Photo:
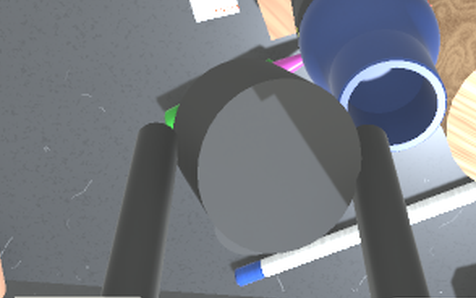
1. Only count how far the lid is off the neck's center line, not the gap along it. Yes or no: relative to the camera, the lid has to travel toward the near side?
No
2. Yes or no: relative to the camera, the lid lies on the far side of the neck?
No
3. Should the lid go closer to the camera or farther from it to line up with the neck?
Farther
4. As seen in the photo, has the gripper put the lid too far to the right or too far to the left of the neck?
It has put it too far to the left.
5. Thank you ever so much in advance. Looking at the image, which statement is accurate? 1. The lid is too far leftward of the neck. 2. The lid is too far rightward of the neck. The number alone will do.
1
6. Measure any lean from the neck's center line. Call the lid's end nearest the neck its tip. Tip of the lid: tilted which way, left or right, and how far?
18.3° to the left
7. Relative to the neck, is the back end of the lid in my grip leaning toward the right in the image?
Yes
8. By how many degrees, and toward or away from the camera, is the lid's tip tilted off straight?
18.9 degrees, away from the camera.
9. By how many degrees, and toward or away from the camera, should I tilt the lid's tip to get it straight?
18.9 degrees, toward the camera.
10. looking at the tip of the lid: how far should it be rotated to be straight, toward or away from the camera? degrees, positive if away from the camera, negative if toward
-18.9°
